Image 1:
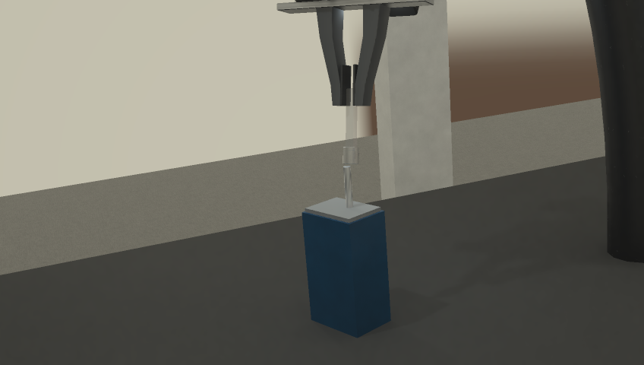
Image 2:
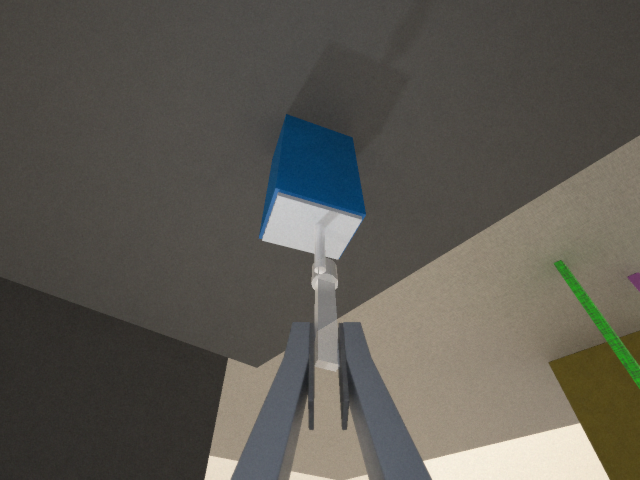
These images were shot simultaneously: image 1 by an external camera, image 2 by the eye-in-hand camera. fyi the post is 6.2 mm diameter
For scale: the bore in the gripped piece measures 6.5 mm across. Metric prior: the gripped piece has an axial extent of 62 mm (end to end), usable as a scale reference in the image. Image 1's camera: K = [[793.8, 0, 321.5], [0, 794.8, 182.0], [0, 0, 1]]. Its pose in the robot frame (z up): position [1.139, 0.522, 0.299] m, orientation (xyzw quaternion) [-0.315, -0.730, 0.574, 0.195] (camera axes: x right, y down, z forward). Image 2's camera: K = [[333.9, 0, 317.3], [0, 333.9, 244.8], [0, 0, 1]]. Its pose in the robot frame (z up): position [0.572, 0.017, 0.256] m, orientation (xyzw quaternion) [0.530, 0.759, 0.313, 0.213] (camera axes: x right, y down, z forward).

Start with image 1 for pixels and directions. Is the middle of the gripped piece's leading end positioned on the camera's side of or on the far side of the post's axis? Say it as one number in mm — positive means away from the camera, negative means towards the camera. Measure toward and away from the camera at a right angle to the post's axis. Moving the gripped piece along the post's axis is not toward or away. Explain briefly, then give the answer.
Image 1: leading end at (350, 163), post at (346, 166)
Image 2: leading end at (324, 267), post at (320, 270)
Let g be the gap along the axis, d the offset away from image 1's camera, and s the offset to the right in image 1
s ≈ 3.5 mm
In image 1 it looks 2.0 mm out along the axis: 0.97 g + 0.25 d = 2.0
In image 2 it looks -1.2 mm out along the axis: 0.75 g - 0.6 d - 0.27 s = -1.2
Solving: g = 1.5 mm, d = 2.3 mm
Answer: +2.3
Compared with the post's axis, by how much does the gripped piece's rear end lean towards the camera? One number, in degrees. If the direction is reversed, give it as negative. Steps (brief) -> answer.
If it were straight, the gripped piece would be seen about 76° from end-on
It's seen about 87° from end-on
Its rear end leans 87 - 76 = 11° away from the camera, so its leading end points towards the camera
Answer: -11
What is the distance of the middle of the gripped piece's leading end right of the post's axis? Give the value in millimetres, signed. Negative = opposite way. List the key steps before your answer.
Leading end at (350, 163), post at (346, 166)
Gap along the axis ≈ 1.5 mm
Pushed straight on, it lands at (350, 165)
Its miss has a component of 4.2 px right
Scale that way ≈ 1.21 px/mm
Offset = 4.2 / 1.21 = 3.5 mm
Answer: +3.5
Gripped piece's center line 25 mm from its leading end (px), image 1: (351, 133)
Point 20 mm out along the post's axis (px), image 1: (345, 142)
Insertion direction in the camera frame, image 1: [0.08, 0.96, 0.26]
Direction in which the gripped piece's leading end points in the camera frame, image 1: [-0.01, 1.00, 0.07]
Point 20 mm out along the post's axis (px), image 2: (320, 300)
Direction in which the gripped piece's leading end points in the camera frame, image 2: [0.00, -0.53, 0.85]
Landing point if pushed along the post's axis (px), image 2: (324, 265)
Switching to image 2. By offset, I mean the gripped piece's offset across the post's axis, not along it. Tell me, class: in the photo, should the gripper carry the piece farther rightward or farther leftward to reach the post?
It should carry it farther leftward.
